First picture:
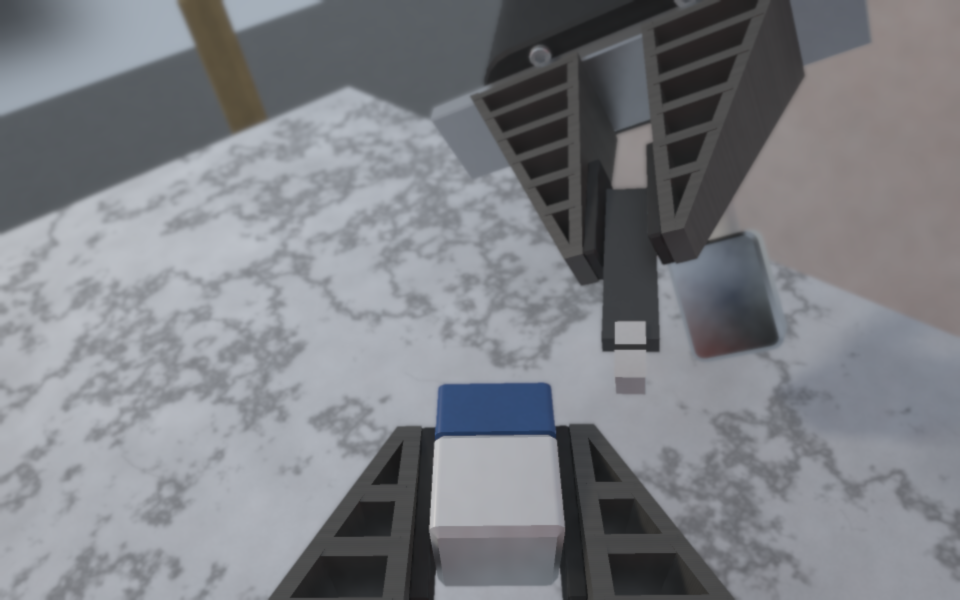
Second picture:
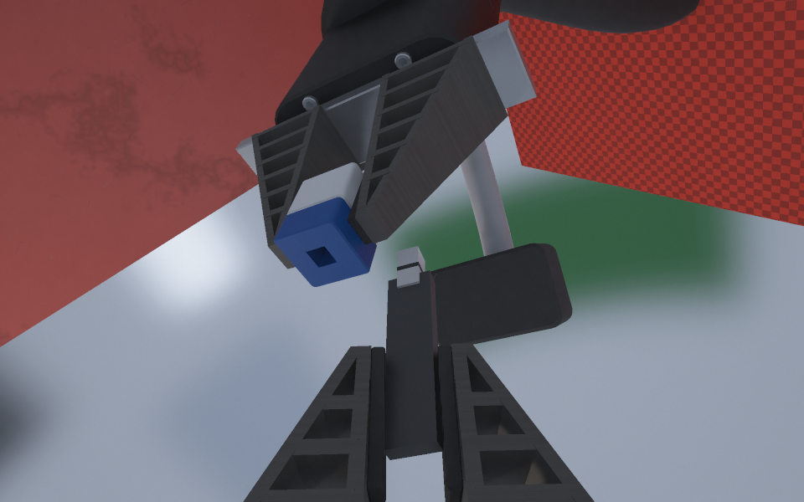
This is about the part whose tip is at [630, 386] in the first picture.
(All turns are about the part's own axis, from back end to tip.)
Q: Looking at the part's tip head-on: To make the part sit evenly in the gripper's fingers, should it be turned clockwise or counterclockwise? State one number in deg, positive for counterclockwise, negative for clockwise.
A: 18.4

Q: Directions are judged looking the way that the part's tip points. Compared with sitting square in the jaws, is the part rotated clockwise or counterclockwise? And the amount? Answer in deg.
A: Counterclockwise, 18.4 degrees

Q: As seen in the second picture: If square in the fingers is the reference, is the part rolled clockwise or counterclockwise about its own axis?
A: Counterclockwise
